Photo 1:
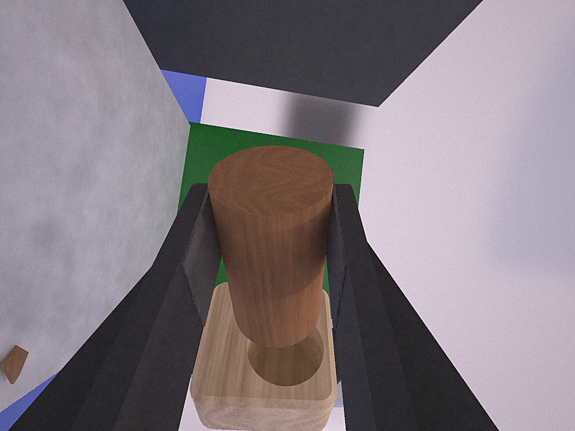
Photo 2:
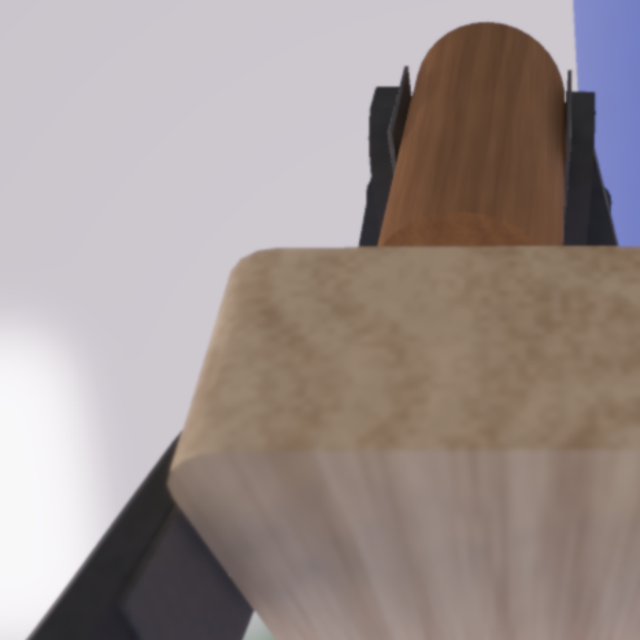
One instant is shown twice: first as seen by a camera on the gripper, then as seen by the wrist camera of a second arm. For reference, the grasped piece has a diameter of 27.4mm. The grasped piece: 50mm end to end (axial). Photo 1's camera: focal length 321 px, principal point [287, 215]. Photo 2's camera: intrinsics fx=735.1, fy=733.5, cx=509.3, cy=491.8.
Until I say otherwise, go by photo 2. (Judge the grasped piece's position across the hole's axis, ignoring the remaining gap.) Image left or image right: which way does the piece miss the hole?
Image right

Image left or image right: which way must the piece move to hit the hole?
Image left

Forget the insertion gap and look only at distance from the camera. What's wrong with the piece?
Too close to the camera.

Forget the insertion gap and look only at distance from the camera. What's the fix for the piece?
Move it away from the camera.

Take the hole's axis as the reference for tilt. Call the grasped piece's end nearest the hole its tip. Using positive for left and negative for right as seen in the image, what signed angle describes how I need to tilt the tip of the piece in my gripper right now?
-3°

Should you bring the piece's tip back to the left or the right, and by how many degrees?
The right, 3°
